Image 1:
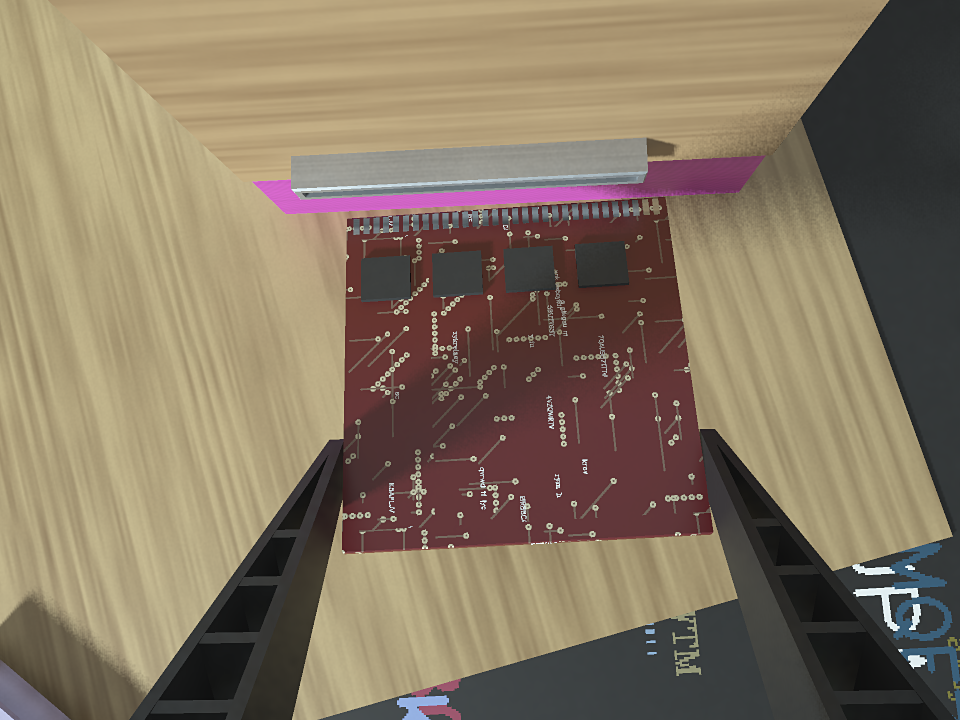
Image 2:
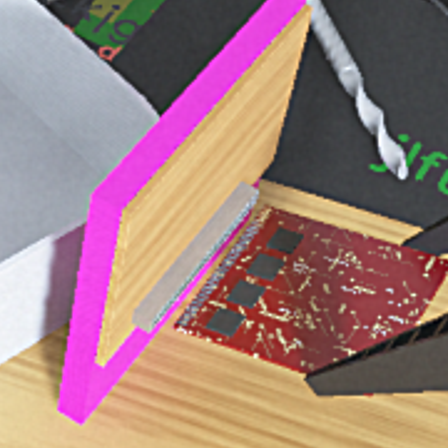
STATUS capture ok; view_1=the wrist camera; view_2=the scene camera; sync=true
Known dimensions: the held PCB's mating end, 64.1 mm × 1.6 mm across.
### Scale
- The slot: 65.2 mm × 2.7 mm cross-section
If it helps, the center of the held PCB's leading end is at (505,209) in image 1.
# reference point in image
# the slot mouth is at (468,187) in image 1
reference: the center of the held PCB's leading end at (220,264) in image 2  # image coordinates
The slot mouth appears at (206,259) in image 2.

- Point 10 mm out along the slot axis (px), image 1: (469,237)
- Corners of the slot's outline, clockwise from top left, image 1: (302,193), (637,176), (636,181), (306,197)
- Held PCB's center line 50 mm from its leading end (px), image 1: (520,448)
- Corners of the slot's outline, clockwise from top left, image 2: (256,197), (254,202), (153,326), (154,321)
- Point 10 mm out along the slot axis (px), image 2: (233,274)
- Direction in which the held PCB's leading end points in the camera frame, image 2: [-0.83, -0.24, 0.49]
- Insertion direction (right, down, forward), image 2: [-0.82, -0.45, 0.35]
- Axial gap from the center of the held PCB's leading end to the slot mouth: 2.6 mm
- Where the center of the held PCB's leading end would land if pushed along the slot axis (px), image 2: (213,260)
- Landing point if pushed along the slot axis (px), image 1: (504,196)
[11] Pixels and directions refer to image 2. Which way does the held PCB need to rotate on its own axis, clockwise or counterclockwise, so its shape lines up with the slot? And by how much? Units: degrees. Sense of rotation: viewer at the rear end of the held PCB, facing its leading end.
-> Counterclockwise, 1.4°
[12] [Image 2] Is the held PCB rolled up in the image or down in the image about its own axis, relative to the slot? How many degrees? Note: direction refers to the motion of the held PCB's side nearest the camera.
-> Up, 1.4°
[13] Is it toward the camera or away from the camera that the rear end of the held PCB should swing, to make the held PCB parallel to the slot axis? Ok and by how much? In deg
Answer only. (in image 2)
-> Away, 10.2°
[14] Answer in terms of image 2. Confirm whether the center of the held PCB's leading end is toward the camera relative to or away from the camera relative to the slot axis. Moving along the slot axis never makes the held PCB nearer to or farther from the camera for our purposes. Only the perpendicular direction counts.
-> Away
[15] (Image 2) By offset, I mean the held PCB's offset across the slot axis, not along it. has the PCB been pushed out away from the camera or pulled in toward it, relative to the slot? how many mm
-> pushed out away from the camera, 9.8 mm
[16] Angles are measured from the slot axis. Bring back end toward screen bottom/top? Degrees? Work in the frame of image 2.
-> Toward screen bottom, 10.6°
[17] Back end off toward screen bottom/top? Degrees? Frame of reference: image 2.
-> Toward screen top, 10.6°
